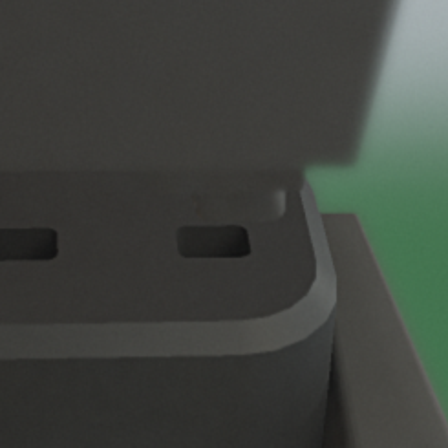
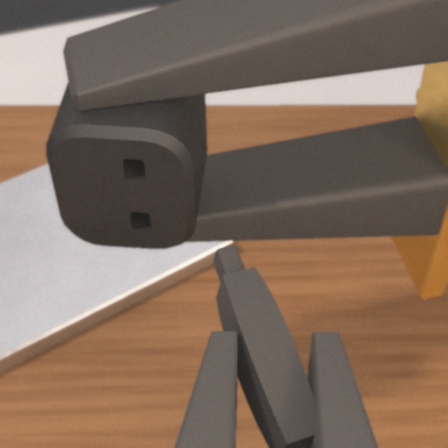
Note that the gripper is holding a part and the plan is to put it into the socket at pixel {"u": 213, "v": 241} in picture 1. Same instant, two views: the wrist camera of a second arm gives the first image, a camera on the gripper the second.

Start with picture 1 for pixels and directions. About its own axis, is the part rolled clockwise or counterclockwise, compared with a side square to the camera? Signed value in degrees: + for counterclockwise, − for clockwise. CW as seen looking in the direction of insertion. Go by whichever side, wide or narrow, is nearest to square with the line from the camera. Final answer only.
-13
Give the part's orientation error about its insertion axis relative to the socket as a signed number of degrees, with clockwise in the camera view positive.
8°
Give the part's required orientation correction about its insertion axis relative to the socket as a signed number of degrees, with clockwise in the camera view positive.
-8°
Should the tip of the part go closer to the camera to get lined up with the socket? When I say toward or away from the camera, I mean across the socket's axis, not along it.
No
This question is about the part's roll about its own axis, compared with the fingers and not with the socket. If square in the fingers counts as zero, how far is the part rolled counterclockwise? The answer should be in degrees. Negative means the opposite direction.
-10
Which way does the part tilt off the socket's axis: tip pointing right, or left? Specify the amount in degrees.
9° right
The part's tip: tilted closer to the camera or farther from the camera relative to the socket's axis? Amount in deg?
26° farther
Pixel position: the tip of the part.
[241, 195]
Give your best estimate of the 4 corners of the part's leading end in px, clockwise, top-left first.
[199, 170], [284, 168], [284, 221], [197, 224]
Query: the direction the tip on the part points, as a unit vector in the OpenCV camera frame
[0.18, 0.59, 0.79]
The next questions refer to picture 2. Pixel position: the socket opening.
[134, 169]
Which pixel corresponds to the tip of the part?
[224, 253]
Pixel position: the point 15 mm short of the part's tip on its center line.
[260, 346]
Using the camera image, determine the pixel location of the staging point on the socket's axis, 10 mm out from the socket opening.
[122, 217]
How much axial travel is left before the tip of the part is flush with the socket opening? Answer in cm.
1.50 cm
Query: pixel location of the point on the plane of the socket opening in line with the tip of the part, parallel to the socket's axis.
[233, 178]
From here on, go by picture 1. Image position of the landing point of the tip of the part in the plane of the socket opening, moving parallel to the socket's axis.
[227, 416]
